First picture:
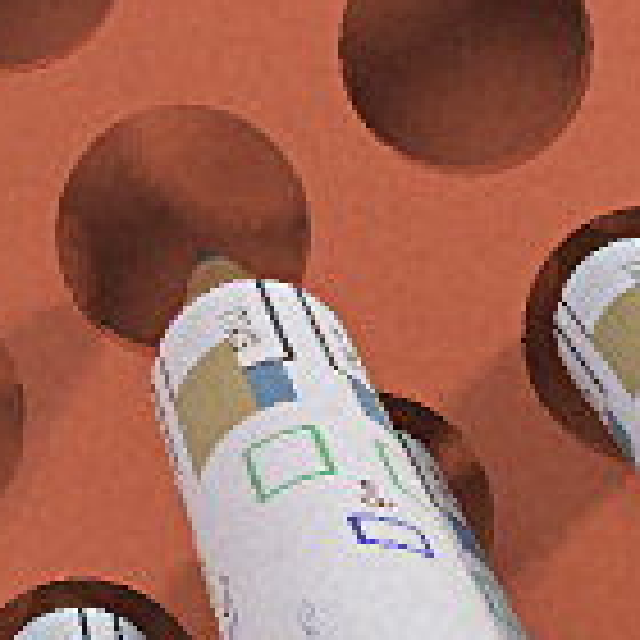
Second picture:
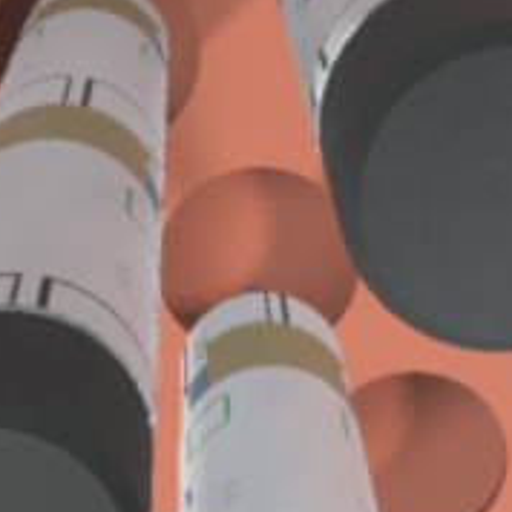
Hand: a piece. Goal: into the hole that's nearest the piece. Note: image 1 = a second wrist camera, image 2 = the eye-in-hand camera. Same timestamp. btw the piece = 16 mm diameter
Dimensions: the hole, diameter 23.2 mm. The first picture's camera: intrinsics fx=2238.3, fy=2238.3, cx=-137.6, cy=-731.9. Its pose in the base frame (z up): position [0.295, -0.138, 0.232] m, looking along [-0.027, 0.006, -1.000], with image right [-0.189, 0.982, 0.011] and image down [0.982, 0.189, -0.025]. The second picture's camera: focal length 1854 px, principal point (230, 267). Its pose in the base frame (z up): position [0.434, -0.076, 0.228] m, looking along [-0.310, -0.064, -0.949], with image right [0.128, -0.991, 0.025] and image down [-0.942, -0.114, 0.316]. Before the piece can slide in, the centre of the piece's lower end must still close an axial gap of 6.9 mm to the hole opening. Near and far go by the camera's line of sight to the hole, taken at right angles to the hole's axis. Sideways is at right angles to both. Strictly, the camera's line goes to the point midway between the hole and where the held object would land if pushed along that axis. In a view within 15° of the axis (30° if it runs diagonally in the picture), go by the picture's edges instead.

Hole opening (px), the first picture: (183, 233)
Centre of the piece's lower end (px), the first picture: (205, 257)
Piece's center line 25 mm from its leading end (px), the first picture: (259, 393)
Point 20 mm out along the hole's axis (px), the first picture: (221, 332)
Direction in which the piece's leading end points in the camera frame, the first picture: [-0.01, 0.03, 1.00]
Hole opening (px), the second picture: (258, 265)
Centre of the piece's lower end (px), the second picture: (253, 290)
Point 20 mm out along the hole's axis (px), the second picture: (266, 326)
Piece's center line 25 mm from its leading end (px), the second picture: (262, 374)
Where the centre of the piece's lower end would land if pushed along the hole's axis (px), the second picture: (250, 271)
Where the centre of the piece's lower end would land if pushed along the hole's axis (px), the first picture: (193, 225)

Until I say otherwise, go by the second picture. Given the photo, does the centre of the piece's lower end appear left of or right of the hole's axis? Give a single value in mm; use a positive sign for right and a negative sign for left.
-0.9

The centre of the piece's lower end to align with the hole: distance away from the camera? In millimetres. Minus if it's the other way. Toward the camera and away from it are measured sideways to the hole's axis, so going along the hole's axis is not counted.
-0.6
